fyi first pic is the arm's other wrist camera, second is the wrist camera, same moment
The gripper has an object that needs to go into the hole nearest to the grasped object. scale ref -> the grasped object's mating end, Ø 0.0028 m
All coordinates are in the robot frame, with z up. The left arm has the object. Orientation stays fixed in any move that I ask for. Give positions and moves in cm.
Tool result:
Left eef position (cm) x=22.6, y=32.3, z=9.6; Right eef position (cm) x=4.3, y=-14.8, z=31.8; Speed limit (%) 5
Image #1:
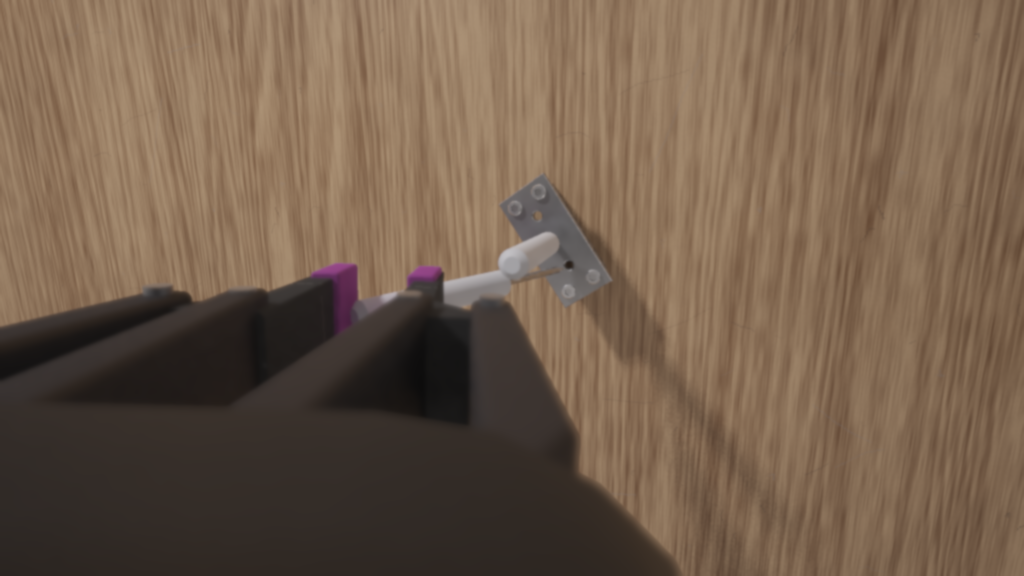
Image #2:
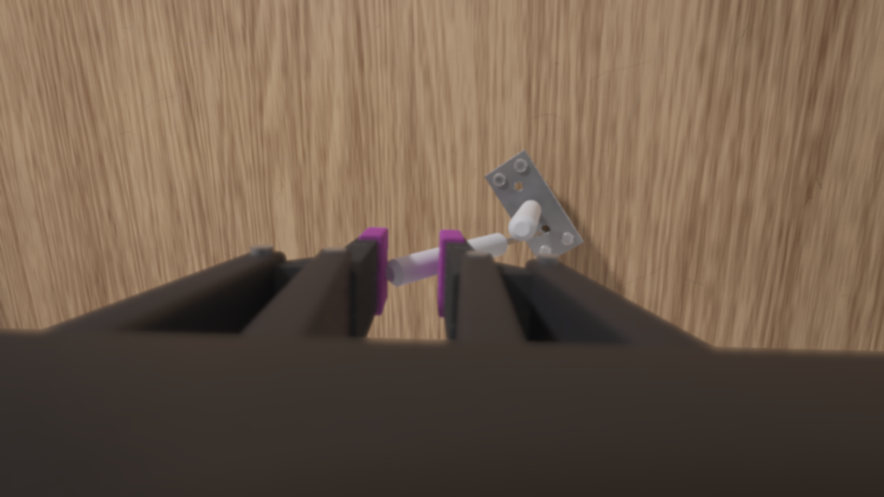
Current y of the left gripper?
32.3
